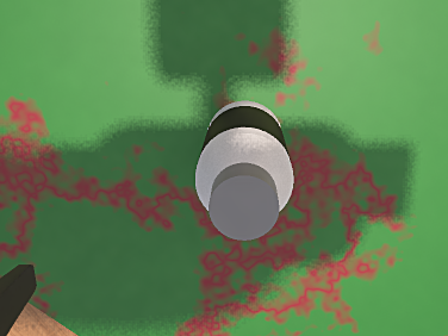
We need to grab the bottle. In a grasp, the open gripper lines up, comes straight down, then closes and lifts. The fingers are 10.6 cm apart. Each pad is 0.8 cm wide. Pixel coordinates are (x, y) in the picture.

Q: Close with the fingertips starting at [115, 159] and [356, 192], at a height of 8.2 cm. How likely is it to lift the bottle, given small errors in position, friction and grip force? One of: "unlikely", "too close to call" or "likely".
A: too close to call
